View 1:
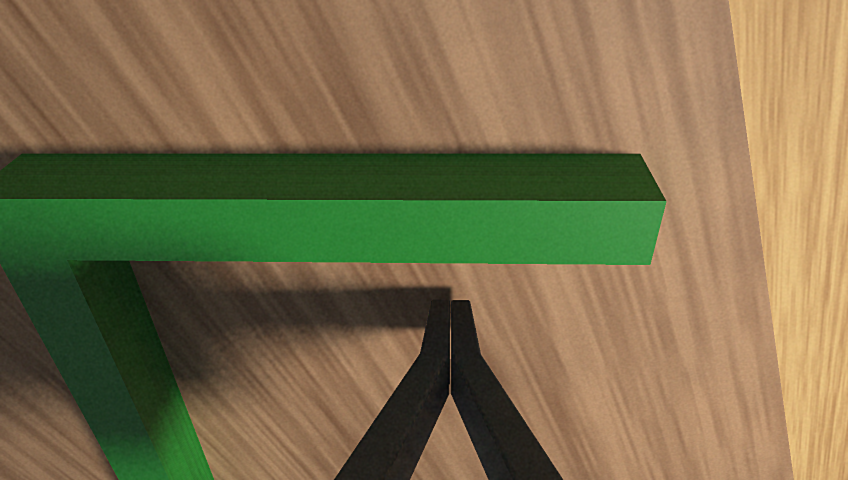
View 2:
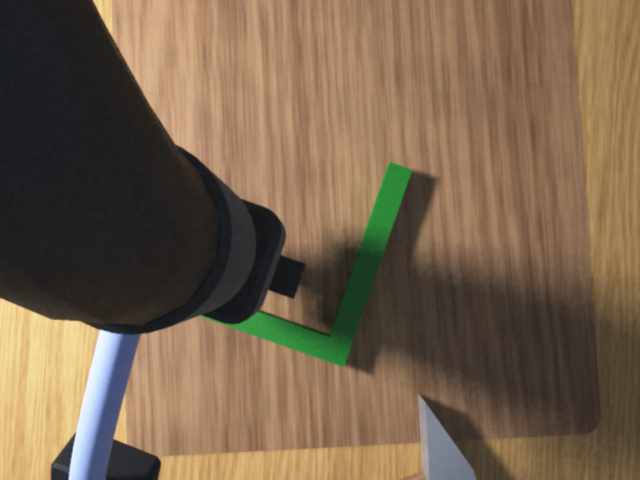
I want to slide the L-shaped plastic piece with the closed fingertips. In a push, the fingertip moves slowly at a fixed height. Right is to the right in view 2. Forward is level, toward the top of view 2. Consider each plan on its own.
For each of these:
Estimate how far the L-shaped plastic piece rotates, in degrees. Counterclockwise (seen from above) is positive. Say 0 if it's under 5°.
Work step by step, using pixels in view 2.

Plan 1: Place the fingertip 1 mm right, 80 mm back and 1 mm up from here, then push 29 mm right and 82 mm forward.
Center of mass: [306, 288]
Path: [230, 375] to [274, 249]
Looking along the push, its line passes 28 mm left of the center of mass.
Pushing on the left turns it clockwise.
Answer: -24

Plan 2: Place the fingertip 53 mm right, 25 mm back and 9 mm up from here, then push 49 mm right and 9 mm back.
Center of mass: [306, 288]
Path: [309, 290] to [384, 304]
Looking along the push, its line passes 1 mm right of the center of mass.
That leaves almost no lever to turn it.
Answer: 0

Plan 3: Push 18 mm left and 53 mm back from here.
Center of mass: [306, 288]
Path: [229, 252] to [201, 332]
Looking along the push, its line passes 56 mm right of the center of mass.
Pushing on the right turns it counterclockwise.
Answer: 18
